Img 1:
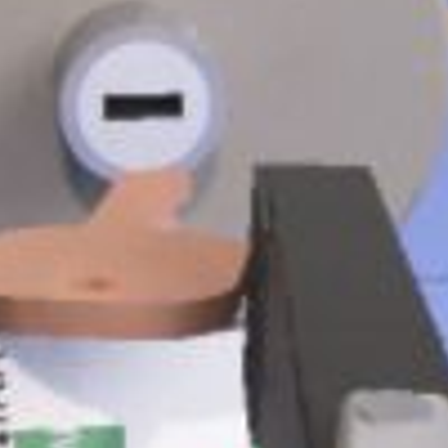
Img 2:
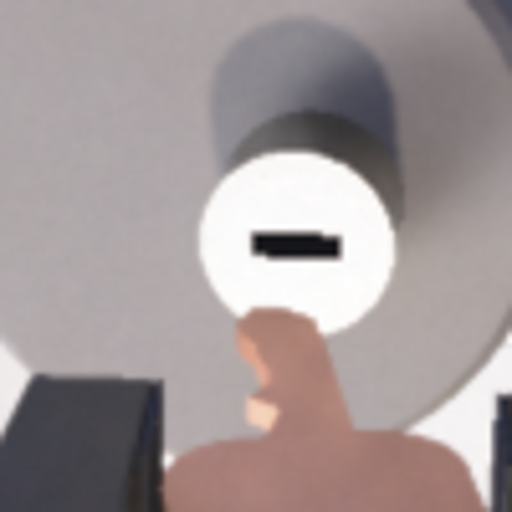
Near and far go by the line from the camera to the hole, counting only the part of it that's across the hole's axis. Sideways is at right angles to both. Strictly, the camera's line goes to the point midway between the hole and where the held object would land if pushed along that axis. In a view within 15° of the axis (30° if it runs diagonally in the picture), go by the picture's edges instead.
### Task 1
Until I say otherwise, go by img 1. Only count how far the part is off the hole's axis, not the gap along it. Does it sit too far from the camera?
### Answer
Yes.
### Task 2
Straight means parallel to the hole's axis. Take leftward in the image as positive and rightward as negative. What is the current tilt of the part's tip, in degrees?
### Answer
-12°
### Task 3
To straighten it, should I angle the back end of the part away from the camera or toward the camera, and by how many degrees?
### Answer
Away from the camera, 8 degrees
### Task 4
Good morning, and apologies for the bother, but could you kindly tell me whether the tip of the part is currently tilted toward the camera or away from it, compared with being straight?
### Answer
Away
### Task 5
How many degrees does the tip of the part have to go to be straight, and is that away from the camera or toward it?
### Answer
8°, toward the camera
